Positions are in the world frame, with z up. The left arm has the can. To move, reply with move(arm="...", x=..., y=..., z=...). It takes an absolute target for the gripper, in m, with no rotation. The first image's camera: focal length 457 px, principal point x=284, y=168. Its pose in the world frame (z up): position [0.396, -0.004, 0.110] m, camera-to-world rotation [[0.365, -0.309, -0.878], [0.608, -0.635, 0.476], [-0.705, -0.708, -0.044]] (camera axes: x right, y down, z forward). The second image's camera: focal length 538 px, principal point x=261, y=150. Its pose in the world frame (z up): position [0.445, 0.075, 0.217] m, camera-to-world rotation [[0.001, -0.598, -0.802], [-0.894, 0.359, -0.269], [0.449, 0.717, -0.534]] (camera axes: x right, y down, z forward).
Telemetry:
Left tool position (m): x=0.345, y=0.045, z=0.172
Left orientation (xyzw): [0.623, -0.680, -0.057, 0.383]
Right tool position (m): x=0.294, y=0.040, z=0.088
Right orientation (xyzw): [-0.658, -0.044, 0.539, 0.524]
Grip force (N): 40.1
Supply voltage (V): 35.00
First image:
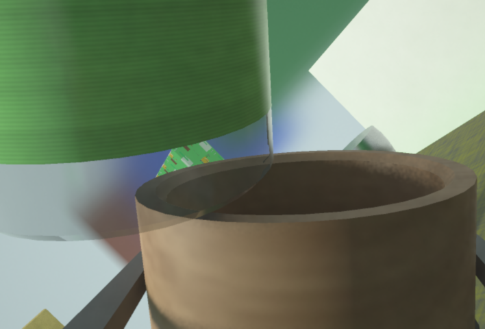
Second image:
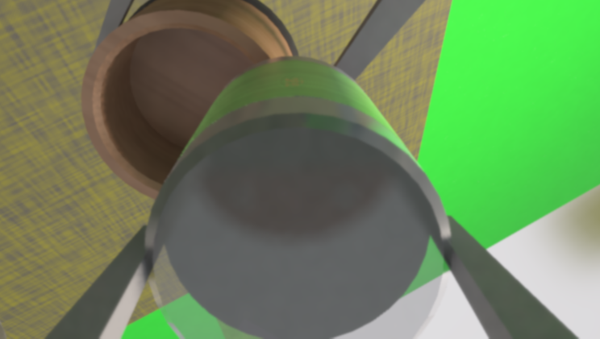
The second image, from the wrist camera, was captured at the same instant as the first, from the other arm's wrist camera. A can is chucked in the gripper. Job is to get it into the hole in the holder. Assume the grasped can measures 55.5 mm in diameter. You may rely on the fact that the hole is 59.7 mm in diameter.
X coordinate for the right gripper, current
0.294
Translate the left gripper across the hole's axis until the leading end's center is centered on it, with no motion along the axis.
move(arm="left", x=0.347, y=0.074, z=0.151)
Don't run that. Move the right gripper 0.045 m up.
move(arm="right", x=0.294, y=0.040, z=0.133)
